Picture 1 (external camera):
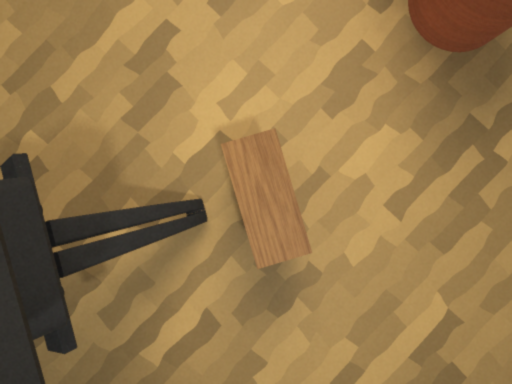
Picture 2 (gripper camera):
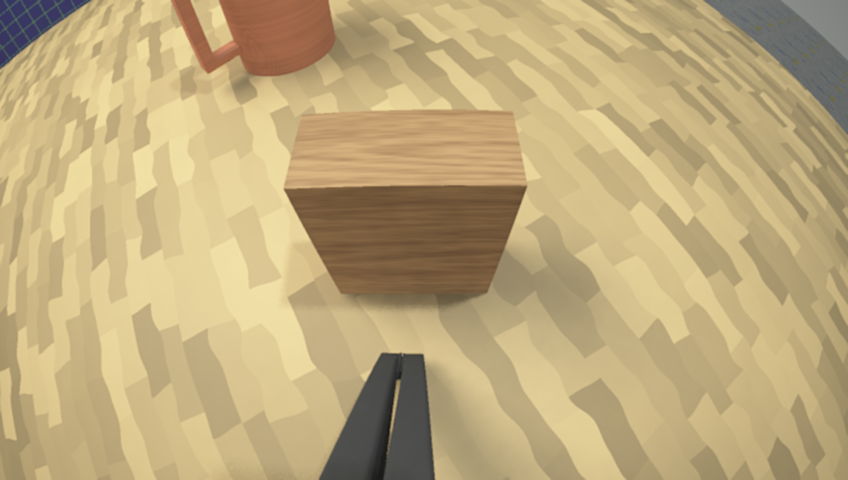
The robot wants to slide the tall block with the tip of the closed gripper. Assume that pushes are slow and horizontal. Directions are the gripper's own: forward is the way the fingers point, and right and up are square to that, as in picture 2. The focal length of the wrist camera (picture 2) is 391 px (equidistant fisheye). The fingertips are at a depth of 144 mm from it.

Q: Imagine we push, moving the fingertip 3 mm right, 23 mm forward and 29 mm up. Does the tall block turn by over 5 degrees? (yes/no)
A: no
